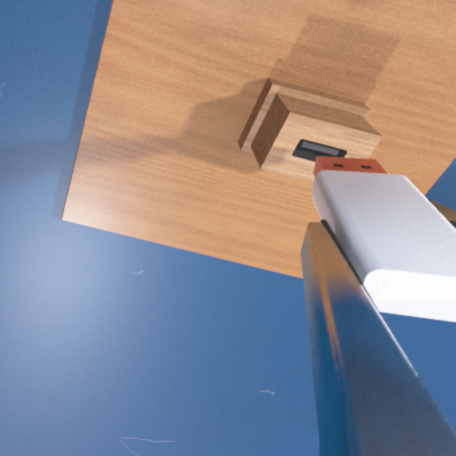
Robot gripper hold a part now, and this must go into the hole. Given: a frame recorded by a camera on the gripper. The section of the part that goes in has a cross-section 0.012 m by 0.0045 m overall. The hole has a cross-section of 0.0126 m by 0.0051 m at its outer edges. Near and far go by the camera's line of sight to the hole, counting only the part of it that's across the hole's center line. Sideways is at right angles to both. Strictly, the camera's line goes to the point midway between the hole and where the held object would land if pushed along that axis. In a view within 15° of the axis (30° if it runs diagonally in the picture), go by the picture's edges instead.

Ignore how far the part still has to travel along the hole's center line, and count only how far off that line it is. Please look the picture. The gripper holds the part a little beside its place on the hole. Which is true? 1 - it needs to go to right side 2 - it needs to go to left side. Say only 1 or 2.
2

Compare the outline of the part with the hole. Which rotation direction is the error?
Counterclockwise

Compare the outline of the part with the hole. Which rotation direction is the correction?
Clockwise

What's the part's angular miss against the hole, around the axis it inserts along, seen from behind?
17 degrees counterclockwise

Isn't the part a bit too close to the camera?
Yes

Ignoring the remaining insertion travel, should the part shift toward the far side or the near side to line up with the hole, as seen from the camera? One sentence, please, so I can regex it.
It should shift toward the far side.

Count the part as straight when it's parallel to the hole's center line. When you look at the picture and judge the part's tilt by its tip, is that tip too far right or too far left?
The tip is too far right.

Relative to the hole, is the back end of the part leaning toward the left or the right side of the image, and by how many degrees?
Toward the left side, 2 degrees

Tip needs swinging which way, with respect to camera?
Toward the camera.
